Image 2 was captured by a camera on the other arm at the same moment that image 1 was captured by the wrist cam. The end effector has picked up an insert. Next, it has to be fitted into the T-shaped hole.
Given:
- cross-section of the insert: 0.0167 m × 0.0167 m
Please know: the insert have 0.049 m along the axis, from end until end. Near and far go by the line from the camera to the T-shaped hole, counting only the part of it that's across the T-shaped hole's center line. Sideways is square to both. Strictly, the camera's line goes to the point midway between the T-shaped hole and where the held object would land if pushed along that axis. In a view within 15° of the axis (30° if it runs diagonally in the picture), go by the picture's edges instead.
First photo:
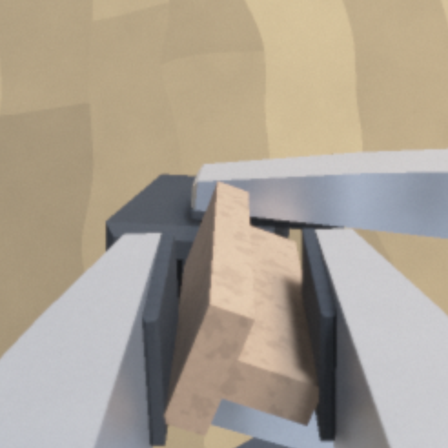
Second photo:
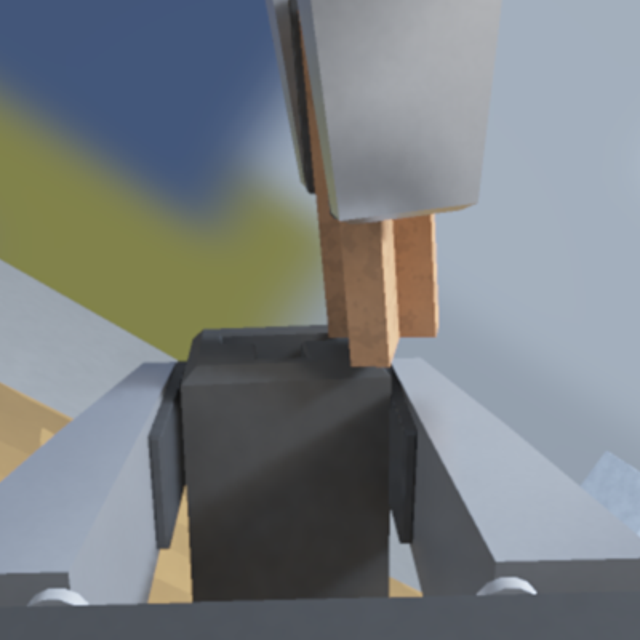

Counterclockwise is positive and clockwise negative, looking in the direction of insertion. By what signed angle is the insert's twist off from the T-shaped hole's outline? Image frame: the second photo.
-20°

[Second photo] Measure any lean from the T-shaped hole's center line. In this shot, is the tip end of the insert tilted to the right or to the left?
It's tilted to the right.

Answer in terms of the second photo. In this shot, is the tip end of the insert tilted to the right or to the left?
It's tilted to the right.

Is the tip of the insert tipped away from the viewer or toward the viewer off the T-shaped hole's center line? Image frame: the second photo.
Away

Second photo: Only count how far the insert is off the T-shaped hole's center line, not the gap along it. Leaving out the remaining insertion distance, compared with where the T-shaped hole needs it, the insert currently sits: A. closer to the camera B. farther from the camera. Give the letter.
A

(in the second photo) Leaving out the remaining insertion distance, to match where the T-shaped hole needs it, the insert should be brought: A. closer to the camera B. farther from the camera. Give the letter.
B
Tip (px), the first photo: (245, 239)
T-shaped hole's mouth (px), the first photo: (190, 311)
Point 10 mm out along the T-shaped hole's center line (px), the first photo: (179, 331)
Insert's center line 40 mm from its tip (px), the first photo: (249, 351)
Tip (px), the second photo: (378, 344)
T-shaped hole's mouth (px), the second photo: (278, 343)
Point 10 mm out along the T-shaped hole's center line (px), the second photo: (277, 283)
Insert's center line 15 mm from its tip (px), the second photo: (372, 248)
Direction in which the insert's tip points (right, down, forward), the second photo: [0.10, 0.94, 0.33]
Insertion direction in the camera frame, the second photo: [0.02, 0.98, 0.19]
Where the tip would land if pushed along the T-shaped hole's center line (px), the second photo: (378, 354)
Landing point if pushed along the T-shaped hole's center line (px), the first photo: (246, 237)
